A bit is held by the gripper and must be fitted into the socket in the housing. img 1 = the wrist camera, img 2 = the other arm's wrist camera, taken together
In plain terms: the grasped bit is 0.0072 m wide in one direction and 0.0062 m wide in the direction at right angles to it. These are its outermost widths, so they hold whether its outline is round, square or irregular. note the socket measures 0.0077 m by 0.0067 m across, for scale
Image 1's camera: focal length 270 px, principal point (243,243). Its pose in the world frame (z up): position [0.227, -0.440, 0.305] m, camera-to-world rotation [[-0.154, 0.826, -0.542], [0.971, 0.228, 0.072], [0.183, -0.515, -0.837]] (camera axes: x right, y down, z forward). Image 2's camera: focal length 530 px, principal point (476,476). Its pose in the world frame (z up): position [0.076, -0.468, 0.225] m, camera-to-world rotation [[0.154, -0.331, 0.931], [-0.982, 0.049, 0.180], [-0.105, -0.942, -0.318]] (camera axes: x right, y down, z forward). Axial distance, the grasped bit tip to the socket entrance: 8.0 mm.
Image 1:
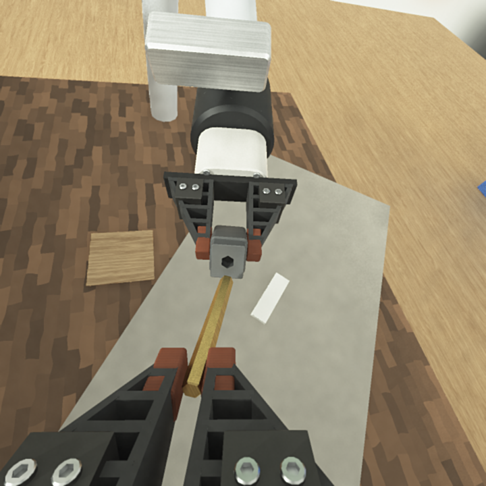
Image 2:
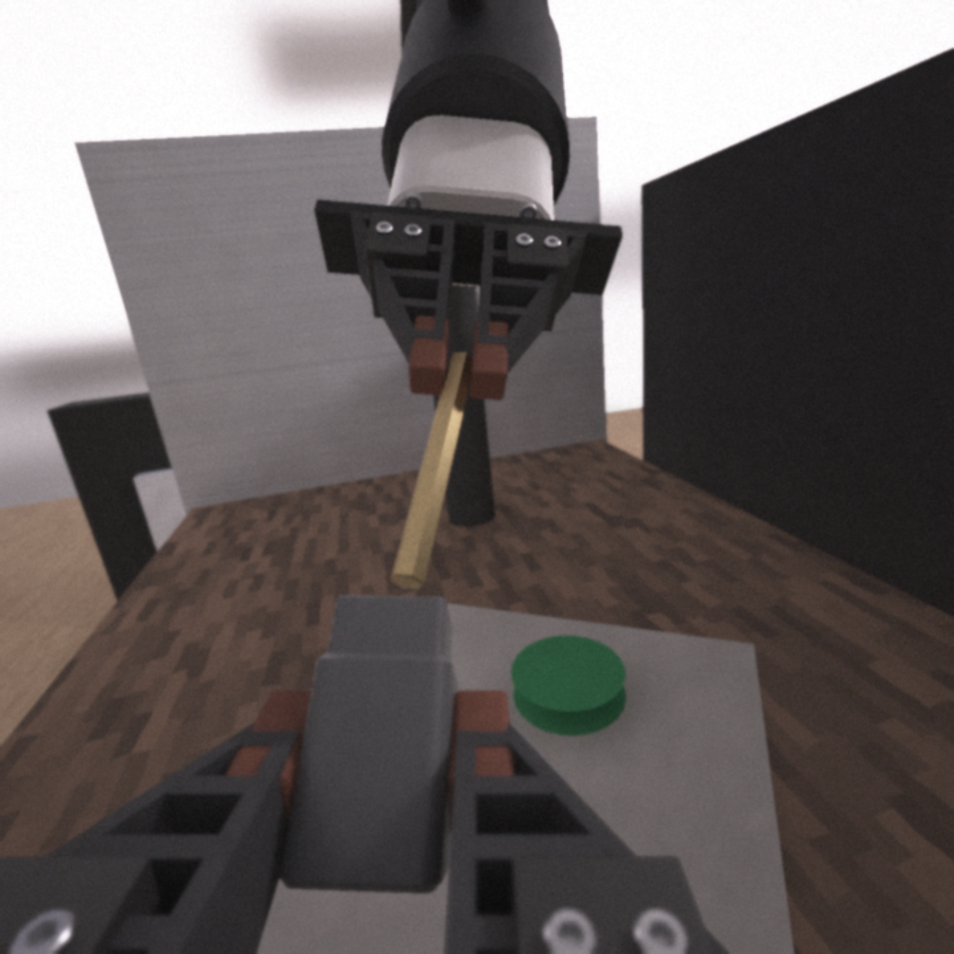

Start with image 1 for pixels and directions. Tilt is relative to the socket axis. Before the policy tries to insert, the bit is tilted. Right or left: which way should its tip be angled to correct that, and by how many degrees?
Left, 7 degrees

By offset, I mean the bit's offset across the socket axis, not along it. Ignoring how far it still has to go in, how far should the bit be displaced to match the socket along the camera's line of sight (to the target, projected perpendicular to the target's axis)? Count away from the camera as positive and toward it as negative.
-7.4 mm

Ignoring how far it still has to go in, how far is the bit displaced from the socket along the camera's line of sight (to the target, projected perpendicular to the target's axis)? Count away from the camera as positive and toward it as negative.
+7.4 mm

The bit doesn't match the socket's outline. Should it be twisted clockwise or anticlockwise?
clockwise

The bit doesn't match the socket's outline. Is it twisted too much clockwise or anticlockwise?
anticlockwise

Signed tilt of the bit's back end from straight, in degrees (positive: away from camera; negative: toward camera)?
+6°

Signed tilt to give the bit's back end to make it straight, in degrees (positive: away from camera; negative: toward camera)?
-6°

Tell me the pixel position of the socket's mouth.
(227,262)

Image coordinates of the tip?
(226,280)

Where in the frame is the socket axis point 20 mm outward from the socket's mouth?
(226,277)

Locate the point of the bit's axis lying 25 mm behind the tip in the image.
(217,308)

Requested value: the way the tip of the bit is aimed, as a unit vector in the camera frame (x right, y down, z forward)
[0.11, -0.38, 0.92]

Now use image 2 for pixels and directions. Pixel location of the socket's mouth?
(398,612)

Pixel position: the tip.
(406,583)

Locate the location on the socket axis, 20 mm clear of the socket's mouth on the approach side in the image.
(408,514)

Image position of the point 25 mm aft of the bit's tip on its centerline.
(431,483)

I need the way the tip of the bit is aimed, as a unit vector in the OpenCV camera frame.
[-0.15, 0.80, -0.58]

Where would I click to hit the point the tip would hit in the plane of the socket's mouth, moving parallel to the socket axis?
(403,622)

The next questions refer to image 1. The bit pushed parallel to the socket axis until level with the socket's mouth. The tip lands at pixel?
(227,274)
